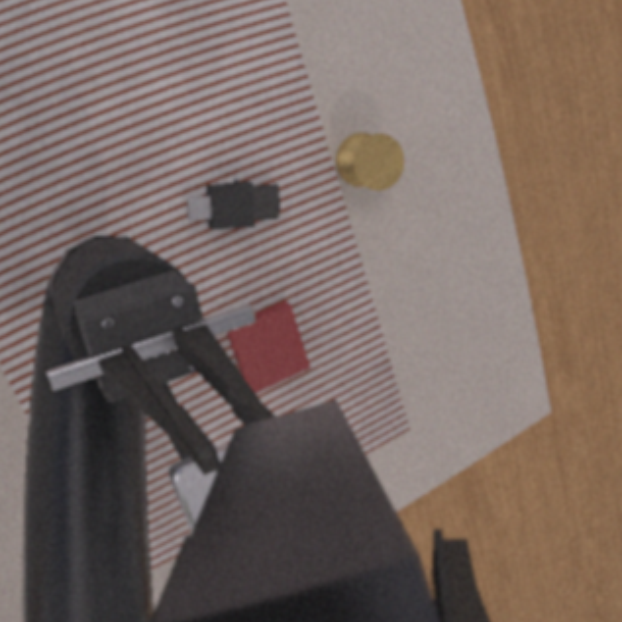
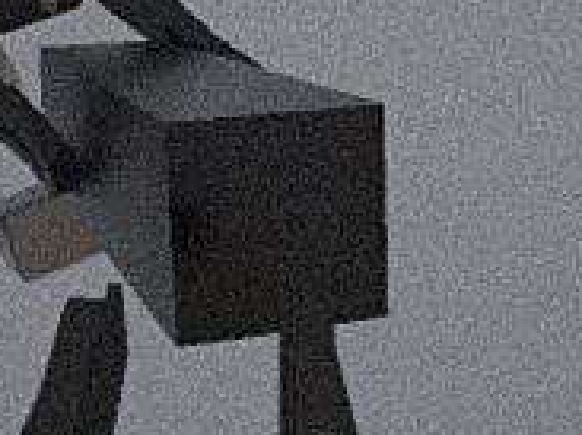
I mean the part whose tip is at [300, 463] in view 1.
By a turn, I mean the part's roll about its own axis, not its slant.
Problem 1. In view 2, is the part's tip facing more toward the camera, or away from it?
Toward
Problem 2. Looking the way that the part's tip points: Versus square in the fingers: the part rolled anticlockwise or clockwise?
Anticlockwise
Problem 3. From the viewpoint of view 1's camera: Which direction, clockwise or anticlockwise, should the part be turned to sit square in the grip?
Clockwise
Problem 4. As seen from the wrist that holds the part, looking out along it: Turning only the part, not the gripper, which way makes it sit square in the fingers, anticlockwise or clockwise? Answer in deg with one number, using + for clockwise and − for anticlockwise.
15.8
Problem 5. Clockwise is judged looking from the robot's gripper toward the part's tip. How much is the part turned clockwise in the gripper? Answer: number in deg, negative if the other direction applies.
-15.8
